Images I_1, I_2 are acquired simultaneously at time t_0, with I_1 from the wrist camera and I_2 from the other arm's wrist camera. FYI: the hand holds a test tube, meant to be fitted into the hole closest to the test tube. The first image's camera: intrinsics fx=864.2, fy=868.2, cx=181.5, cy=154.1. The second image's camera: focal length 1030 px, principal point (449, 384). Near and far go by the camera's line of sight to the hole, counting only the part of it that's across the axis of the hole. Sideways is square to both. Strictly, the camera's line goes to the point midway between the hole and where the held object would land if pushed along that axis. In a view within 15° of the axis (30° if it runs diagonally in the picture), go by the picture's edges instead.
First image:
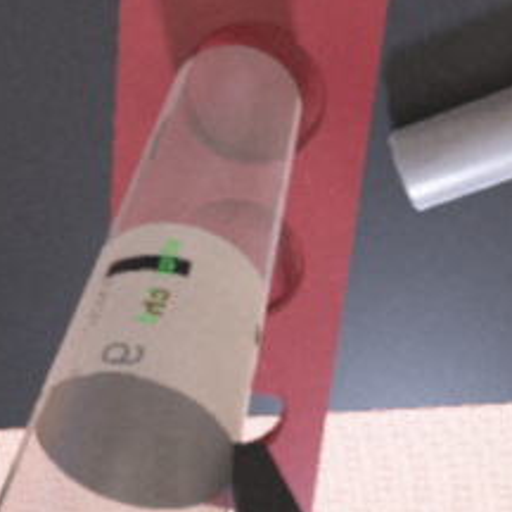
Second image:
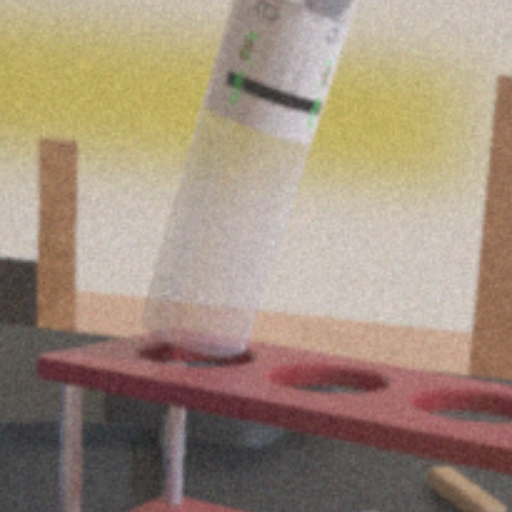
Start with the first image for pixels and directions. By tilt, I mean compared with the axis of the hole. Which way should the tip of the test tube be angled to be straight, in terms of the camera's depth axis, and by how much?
Away from the camera, 15°
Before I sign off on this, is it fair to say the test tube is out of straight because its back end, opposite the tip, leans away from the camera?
Yes
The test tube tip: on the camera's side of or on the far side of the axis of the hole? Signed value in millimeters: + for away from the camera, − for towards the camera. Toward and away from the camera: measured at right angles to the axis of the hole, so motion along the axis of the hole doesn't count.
1
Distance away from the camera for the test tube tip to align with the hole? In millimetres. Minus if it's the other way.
-1
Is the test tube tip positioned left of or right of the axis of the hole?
Left
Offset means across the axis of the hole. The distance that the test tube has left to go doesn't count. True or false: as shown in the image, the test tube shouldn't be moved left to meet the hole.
True
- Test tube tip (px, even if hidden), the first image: (236, 101)
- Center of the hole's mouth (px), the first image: (251, 95)
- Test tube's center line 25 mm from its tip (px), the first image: (215, 170)
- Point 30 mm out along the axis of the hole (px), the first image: (230, 136)
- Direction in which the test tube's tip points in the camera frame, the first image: [0.20, -0.56, 0.80]
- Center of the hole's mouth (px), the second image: (197, 353)
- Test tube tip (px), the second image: (192, 335)
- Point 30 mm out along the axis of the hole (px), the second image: (201, 239)
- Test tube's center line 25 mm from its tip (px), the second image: (220, 246)
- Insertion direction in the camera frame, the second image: [-0.09, 0.97, 0.23]
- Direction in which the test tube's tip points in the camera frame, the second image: [-0.35, 0.89, 0.30]
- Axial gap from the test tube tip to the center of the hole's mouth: 5 mm
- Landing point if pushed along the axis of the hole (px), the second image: (192, 355)
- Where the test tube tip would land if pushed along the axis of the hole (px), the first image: (239, 94)
